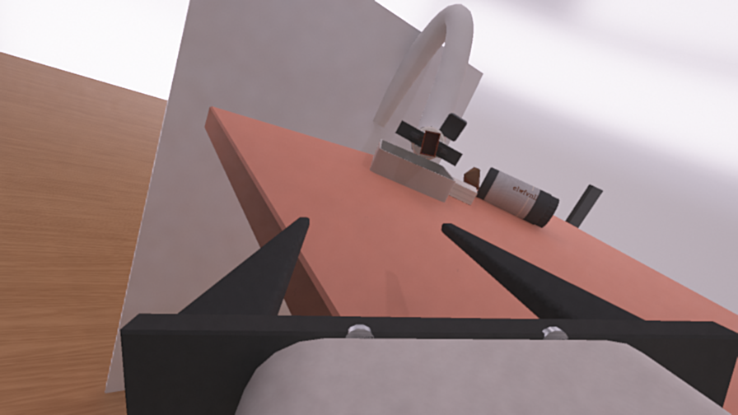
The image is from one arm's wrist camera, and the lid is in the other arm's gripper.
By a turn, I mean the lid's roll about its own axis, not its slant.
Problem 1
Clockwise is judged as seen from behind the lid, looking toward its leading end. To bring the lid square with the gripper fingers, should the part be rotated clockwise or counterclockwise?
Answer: Counterclockwise
